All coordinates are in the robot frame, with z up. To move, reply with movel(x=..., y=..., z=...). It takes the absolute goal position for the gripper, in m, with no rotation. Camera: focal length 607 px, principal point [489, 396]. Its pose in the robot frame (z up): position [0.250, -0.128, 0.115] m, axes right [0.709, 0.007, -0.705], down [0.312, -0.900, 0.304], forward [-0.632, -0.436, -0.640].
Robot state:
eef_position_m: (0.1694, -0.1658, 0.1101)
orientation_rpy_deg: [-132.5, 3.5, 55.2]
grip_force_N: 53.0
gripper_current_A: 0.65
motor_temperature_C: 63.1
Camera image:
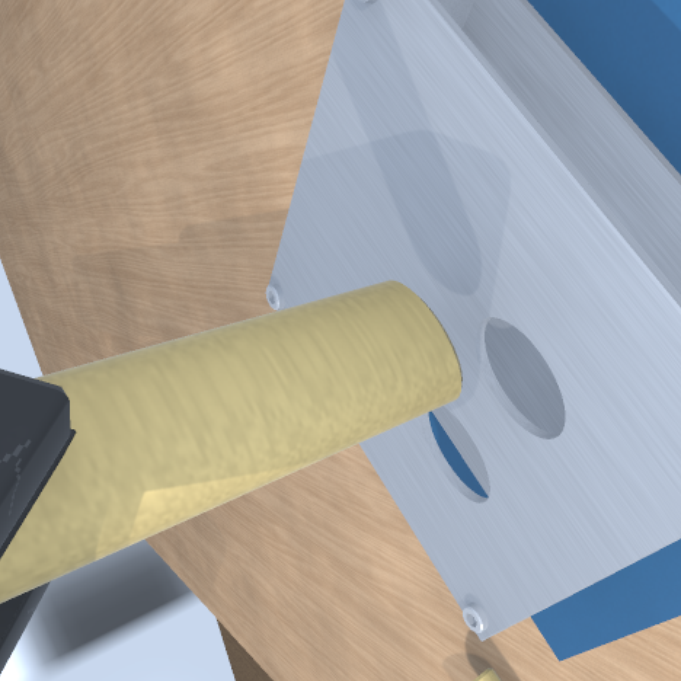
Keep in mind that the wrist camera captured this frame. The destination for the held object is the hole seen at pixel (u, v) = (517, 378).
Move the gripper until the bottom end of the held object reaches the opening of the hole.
movel(x=0.1807, y=-0.1729, z=0.0990)
